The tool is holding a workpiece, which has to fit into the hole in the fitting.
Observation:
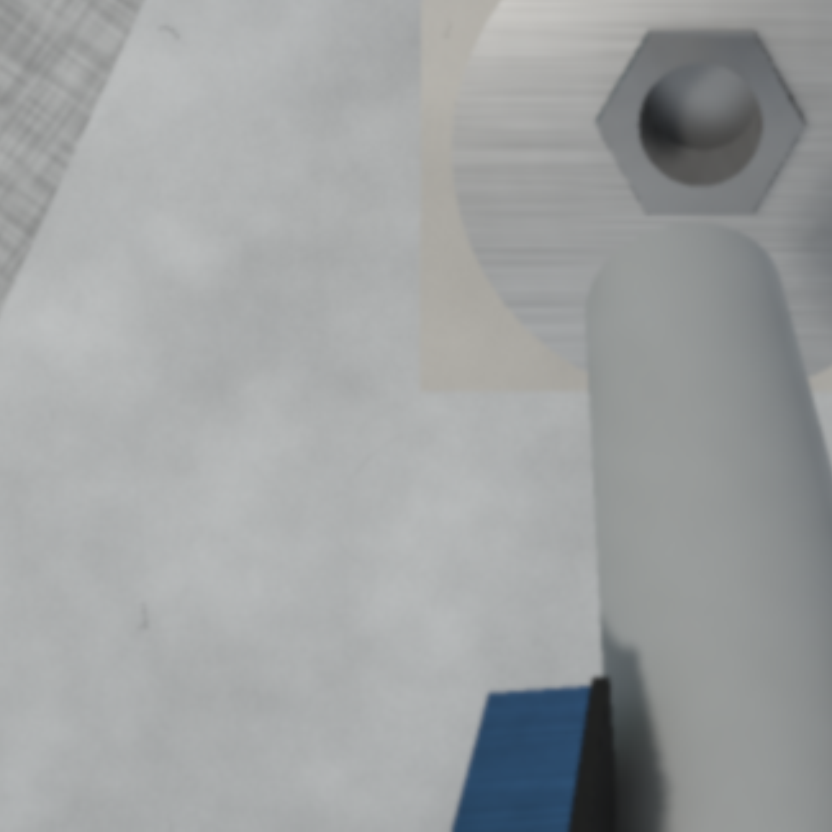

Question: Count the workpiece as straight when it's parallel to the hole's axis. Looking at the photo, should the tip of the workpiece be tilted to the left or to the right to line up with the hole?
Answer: To the right.
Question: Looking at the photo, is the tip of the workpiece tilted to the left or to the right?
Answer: To the left.
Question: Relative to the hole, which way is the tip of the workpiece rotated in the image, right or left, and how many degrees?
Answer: Left, 8 degrees
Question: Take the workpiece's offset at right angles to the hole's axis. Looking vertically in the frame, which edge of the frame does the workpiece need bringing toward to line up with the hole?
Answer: The bottom edge
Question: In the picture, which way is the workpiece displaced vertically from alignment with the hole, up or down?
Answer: Up
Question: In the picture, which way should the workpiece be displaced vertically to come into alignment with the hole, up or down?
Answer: Down
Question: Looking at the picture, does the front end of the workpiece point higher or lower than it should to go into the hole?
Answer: higher
